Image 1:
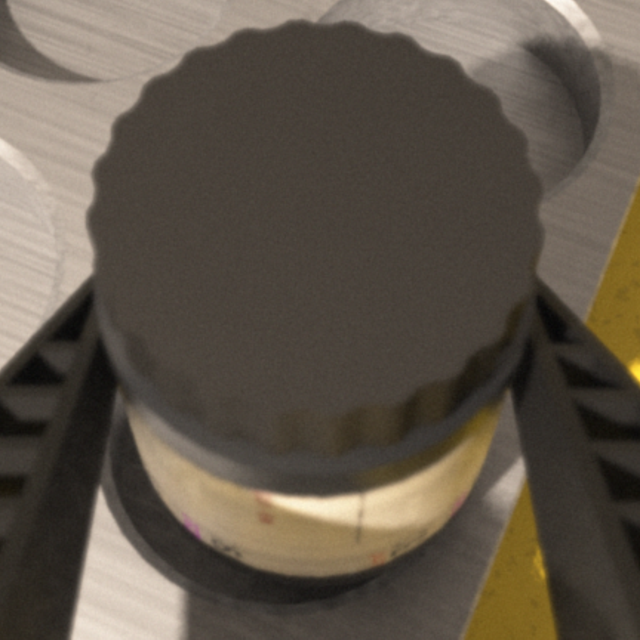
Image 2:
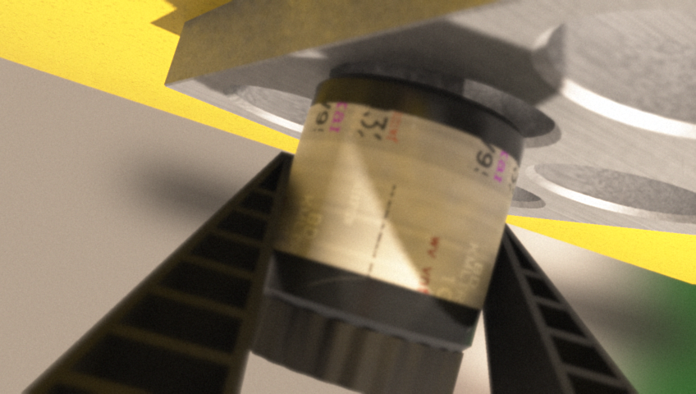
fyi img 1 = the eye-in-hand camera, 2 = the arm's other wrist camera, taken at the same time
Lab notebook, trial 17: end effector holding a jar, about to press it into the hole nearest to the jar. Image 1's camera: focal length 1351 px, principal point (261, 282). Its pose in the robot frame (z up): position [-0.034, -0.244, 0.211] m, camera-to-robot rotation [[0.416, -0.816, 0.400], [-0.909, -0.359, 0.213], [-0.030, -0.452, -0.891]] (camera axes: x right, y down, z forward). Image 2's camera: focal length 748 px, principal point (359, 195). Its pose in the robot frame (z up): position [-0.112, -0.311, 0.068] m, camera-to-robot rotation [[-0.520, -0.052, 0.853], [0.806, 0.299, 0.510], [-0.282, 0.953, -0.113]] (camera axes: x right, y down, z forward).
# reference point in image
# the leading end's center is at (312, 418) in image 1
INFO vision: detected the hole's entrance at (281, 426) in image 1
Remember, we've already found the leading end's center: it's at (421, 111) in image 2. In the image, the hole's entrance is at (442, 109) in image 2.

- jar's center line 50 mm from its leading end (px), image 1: (313, 259)
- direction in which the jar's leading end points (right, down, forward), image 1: [0.03, 0.45, 0.89]
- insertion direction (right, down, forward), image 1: [0.03, 0.45, 0.89]
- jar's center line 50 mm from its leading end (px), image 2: (361, 318)
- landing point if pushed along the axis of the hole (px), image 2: (424, 103)
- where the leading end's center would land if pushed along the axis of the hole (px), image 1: (312, 423)
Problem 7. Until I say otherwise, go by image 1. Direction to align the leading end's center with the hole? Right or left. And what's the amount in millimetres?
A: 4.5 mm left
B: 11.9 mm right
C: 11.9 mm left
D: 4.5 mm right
A
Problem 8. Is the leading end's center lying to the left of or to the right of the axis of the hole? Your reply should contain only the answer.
right
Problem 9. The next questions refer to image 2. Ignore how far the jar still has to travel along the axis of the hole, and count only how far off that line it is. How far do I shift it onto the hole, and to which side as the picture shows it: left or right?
4.5 mm to the right
